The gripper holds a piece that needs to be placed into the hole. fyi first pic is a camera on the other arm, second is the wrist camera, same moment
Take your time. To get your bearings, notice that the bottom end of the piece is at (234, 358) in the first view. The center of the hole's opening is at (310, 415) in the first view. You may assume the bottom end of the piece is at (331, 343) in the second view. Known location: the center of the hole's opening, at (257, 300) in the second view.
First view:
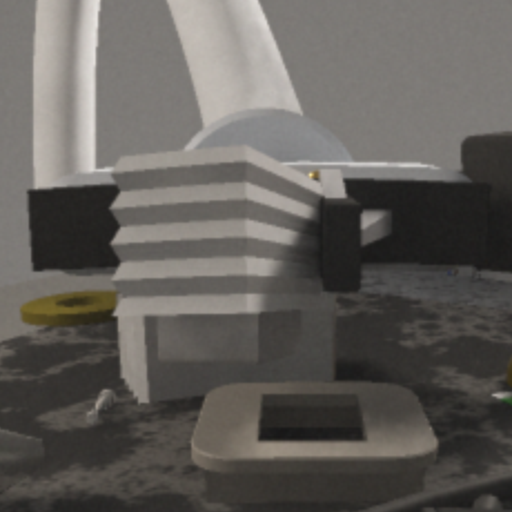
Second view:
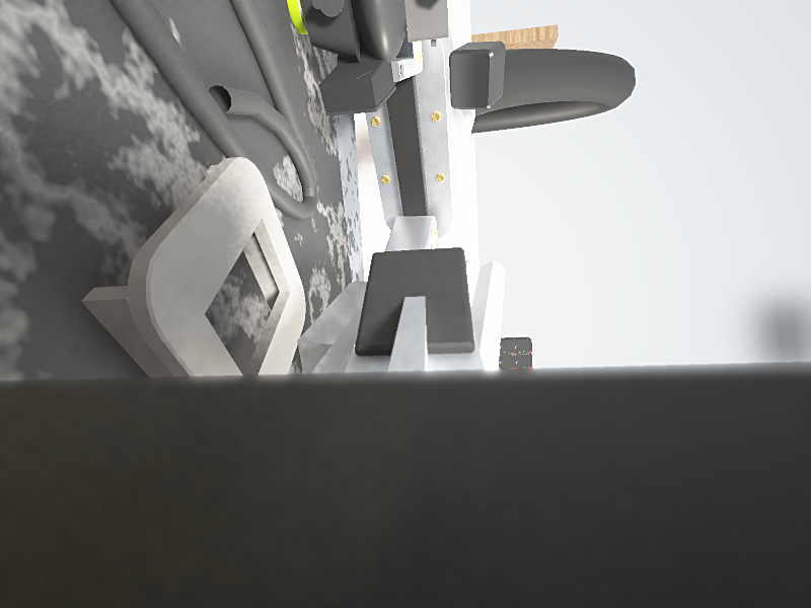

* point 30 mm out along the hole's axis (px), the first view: (311, 278)
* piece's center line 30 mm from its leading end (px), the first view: (232, 216)
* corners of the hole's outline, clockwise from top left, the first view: (261, 393), (357, 393), (368, 441), (255, 442)
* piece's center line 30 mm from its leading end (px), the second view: (452, 357)
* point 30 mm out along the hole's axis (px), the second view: (391, 293)
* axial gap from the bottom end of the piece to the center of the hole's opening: 13 mm
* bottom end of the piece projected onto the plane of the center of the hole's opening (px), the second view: (281, 345)
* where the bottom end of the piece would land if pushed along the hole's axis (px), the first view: (236, 417)
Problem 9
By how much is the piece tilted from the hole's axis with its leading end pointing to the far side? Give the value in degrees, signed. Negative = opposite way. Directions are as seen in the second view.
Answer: 7
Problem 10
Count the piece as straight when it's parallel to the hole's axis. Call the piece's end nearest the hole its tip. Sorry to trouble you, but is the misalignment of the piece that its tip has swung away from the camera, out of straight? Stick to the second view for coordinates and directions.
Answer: Yes
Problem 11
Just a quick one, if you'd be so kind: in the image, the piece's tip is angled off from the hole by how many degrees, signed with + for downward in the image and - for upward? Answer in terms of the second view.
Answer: -7°
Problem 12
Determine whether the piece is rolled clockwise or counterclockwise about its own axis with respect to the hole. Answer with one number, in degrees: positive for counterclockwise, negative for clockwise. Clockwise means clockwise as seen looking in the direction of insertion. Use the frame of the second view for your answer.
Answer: -16
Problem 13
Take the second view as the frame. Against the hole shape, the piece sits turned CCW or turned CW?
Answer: CW
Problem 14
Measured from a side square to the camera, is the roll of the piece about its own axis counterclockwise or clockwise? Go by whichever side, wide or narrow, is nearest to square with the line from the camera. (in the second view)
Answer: counterclockwise
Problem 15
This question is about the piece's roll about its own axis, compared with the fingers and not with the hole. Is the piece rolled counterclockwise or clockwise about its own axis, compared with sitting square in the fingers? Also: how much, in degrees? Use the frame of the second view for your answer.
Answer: clockwise, 16°
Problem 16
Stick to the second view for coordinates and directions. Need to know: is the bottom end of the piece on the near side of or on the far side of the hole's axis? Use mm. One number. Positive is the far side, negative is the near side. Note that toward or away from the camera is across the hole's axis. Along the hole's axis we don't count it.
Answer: 12
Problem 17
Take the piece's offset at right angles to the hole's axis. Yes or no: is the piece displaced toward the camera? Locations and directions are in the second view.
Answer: No
